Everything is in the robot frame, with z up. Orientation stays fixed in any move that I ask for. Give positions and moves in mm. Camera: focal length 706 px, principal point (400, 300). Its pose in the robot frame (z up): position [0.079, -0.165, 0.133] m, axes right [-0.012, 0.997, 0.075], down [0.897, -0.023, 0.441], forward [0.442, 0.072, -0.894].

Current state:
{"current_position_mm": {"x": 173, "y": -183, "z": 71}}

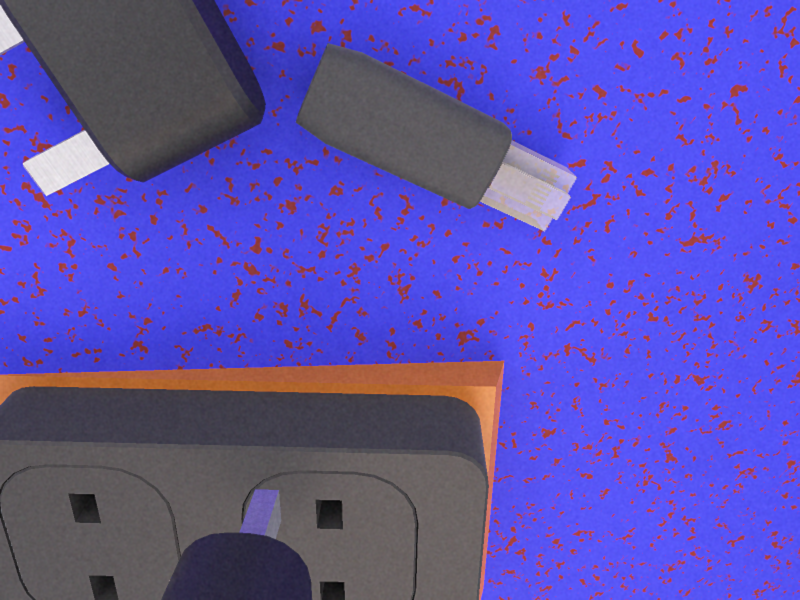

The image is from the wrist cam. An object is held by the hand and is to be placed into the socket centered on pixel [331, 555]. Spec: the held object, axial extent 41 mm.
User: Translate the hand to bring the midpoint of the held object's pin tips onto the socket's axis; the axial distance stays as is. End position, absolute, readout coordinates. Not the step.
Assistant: {"x": 188, "y": -175, "z": 72}
